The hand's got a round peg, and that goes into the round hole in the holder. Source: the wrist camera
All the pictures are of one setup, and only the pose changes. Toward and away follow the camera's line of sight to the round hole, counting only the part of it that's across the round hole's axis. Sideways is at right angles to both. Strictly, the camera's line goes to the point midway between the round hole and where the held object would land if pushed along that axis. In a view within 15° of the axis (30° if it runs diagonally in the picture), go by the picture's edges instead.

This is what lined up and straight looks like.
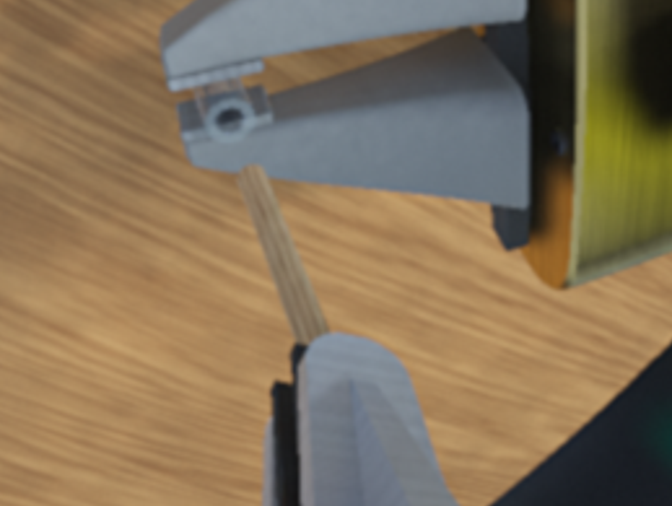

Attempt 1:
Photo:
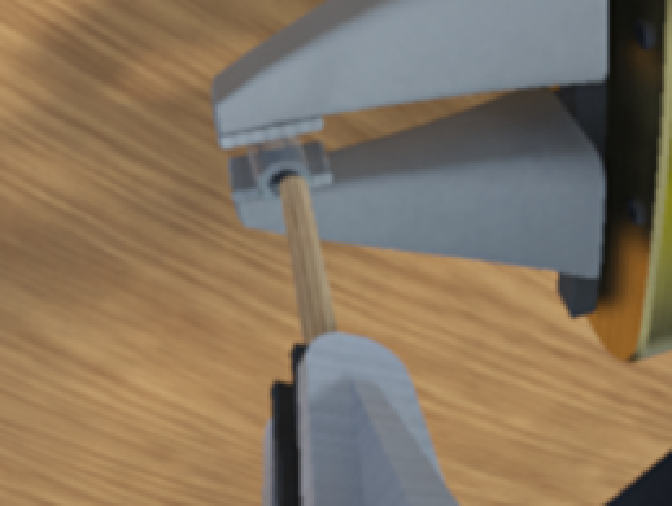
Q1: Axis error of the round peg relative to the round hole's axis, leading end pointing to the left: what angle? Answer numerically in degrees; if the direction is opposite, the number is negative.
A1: -4
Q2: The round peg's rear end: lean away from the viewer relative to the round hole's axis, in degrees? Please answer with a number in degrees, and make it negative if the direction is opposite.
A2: -4

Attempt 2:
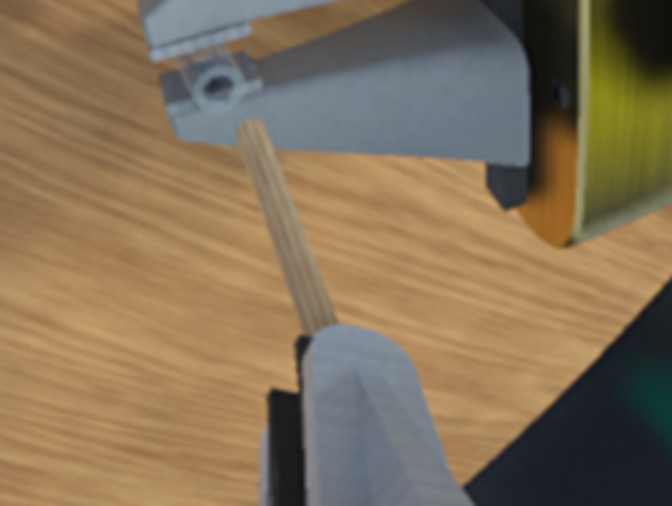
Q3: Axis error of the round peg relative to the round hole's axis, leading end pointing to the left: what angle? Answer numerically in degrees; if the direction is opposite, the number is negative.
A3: -6
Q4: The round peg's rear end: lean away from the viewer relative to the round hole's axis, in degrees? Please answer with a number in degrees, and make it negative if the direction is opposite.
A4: 7

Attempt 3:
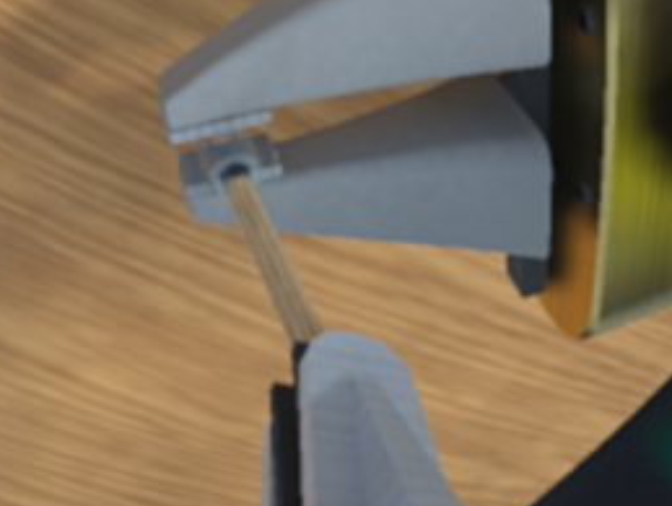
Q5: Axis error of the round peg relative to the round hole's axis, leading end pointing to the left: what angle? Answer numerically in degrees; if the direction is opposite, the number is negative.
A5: 2
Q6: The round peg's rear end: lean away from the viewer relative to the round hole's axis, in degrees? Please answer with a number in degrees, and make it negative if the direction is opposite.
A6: -1

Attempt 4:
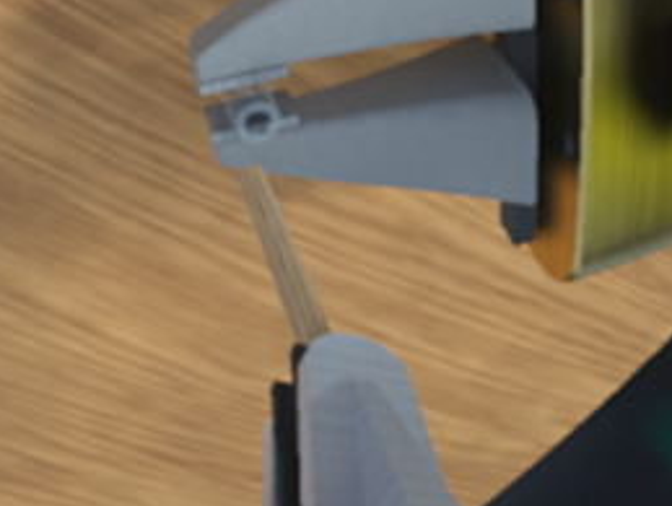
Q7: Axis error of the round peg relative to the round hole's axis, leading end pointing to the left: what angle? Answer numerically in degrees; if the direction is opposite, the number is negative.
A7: 0
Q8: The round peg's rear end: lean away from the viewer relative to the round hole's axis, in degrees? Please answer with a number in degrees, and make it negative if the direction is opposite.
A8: 0

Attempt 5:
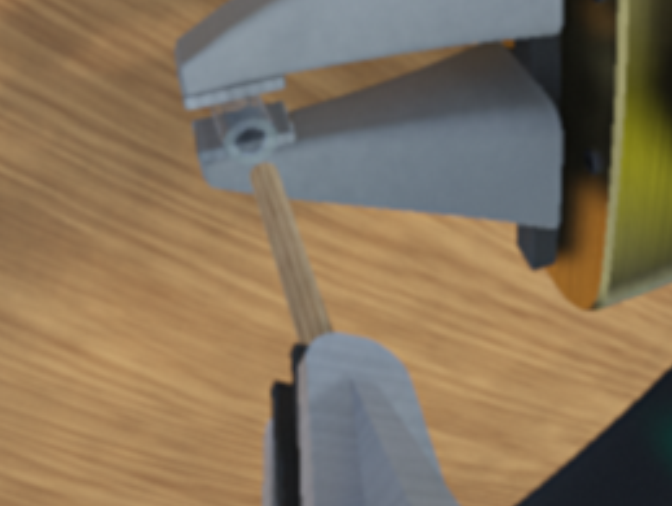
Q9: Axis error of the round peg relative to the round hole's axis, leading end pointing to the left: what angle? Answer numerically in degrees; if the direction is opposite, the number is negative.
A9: -2
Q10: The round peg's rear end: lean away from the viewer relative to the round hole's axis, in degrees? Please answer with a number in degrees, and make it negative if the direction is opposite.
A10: -1

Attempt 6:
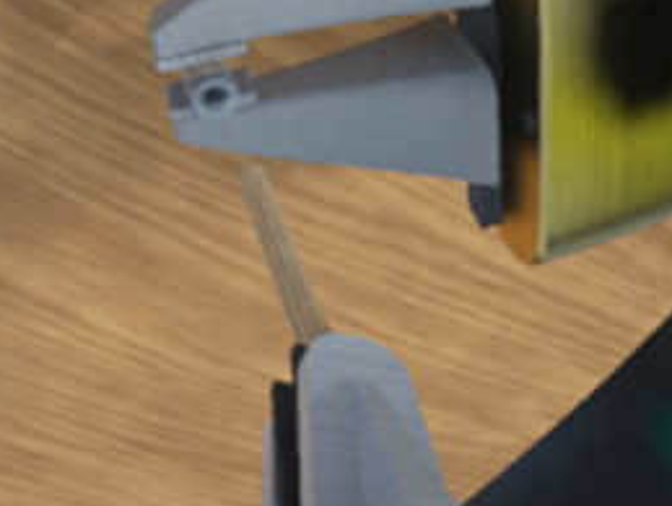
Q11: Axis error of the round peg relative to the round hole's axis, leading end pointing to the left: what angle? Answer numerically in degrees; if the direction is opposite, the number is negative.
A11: 0
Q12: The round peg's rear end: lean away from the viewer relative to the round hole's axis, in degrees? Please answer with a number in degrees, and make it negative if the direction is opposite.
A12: 0

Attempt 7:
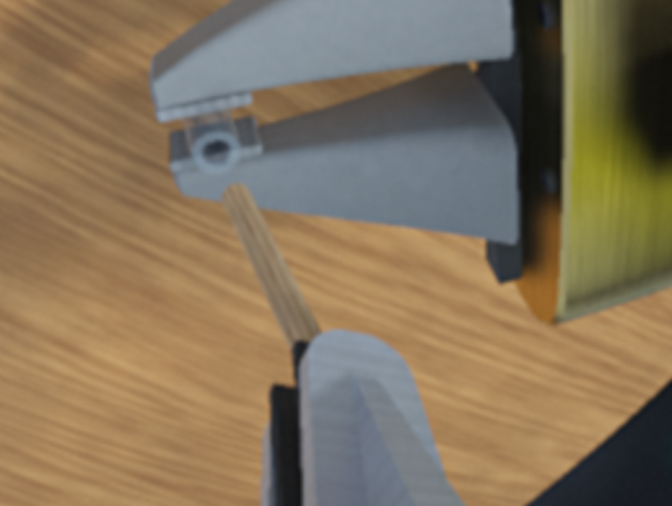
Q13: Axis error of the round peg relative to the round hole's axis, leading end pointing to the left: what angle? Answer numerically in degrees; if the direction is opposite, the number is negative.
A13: 6
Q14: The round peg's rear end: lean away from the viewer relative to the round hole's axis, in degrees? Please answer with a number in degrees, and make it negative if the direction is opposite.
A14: -1
